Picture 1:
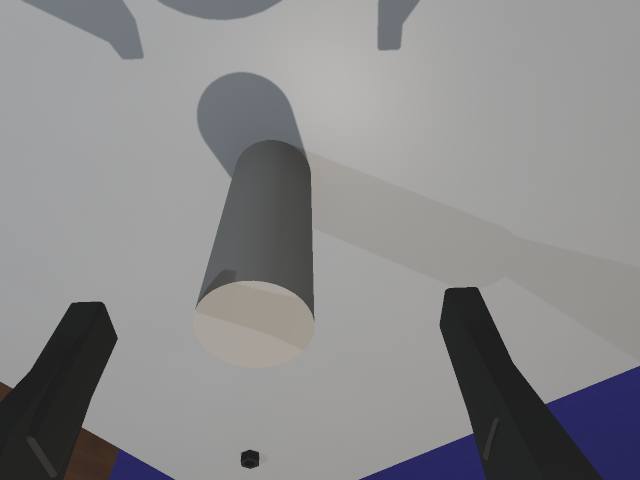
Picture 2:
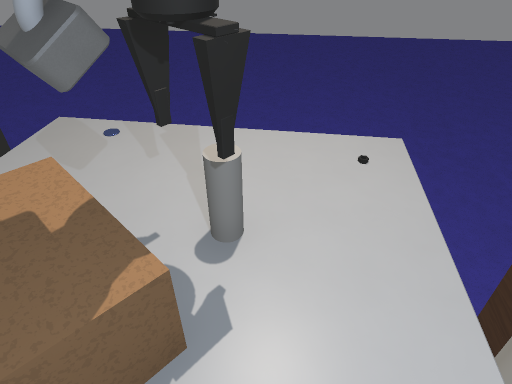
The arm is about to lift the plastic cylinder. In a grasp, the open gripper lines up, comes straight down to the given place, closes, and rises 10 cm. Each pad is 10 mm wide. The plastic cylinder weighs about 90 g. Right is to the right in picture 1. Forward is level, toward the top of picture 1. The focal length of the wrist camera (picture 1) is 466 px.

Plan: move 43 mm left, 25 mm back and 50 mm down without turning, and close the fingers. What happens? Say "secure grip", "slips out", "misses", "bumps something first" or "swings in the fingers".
bumps something first
